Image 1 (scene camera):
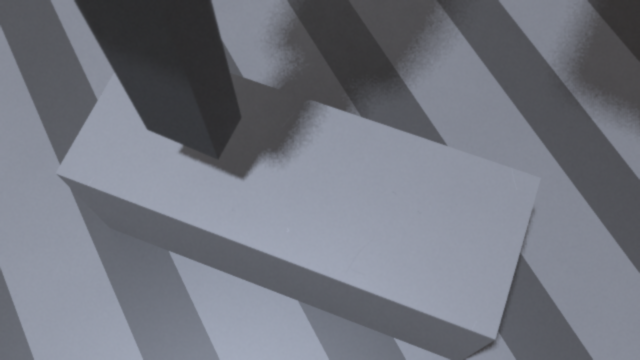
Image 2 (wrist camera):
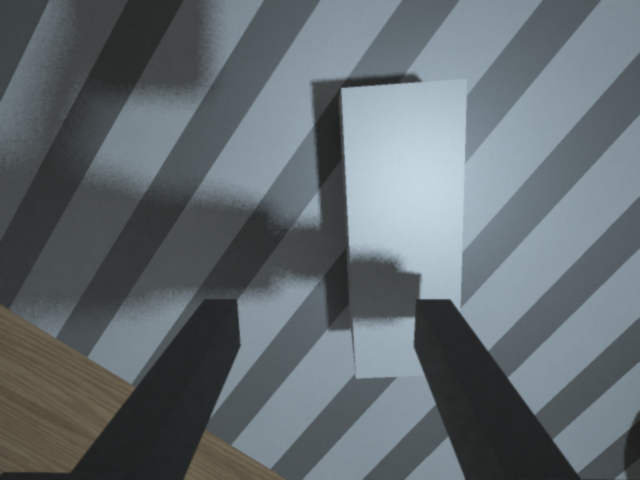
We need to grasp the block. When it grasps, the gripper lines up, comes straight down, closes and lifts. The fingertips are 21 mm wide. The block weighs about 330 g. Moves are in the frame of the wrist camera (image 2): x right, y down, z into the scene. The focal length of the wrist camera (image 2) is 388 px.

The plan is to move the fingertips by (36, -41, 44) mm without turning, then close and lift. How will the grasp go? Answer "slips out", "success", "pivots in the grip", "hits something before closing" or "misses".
success

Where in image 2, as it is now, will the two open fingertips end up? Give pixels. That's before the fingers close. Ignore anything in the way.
(325, 226) and (463, 225)
